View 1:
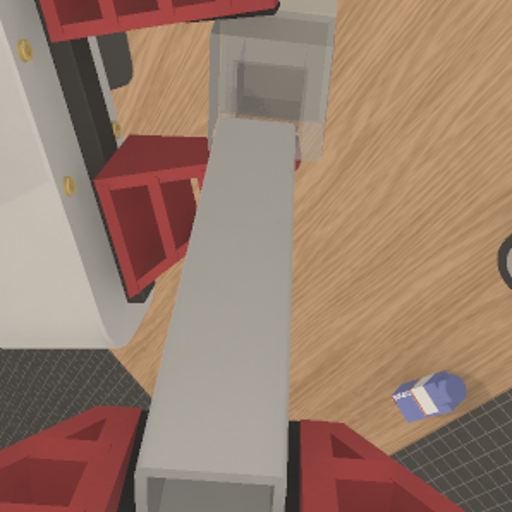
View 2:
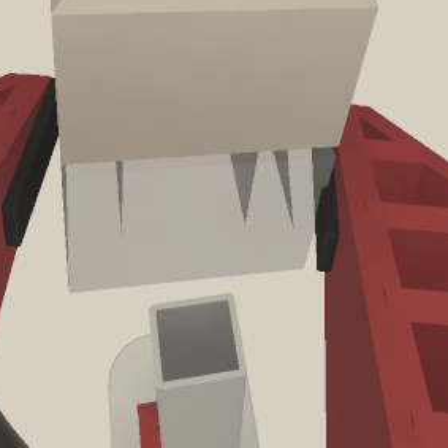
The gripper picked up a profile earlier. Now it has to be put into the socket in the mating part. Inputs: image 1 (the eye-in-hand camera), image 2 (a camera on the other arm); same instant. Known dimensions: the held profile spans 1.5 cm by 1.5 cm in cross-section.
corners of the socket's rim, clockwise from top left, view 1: (237, 64), (303, 72), (297, 135), (234, 128)

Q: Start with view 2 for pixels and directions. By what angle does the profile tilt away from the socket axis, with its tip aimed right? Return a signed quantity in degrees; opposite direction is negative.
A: -4.0
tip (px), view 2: (196, 339)
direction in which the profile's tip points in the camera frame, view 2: [0.06, -0.70, -0.72]
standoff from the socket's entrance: 42 mm
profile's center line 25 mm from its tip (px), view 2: (197, 398)
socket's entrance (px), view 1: (268, 100)
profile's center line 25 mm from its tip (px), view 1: (248, 212)

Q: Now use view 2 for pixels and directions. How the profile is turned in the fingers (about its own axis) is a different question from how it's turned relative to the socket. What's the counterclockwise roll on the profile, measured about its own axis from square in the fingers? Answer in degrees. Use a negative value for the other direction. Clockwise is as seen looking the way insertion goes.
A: 0.0
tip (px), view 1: (254, 157)
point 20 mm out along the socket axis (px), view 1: (260, 137)
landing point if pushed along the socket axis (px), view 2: (219, 181)
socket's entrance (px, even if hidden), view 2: (176, 187)

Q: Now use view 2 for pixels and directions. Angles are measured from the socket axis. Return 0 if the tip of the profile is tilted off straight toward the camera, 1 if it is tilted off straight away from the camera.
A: 0

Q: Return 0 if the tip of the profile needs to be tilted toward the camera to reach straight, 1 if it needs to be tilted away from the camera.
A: 1

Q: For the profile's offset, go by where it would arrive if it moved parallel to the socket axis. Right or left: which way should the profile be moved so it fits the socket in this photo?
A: left

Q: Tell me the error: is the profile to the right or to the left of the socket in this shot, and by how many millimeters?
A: To the right, 5 millimeters
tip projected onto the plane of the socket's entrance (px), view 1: (271, 77)

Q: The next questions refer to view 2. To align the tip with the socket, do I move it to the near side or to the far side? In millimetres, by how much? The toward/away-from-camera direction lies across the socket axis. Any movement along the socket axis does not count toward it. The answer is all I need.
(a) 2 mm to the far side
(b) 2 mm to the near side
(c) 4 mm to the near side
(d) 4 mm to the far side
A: b

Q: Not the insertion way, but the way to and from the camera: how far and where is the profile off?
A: 2 mm too far from the camera
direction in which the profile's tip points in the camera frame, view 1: [0.01, -0.60, 0.80]

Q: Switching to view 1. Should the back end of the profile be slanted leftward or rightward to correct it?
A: It should be slanted leftward.

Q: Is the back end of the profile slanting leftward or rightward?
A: It slants rightward.

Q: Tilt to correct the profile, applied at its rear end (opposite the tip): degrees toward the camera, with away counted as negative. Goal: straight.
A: -4.9°

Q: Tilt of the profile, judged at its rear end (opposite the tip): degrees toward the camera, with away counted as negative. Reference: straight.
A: 4.9°
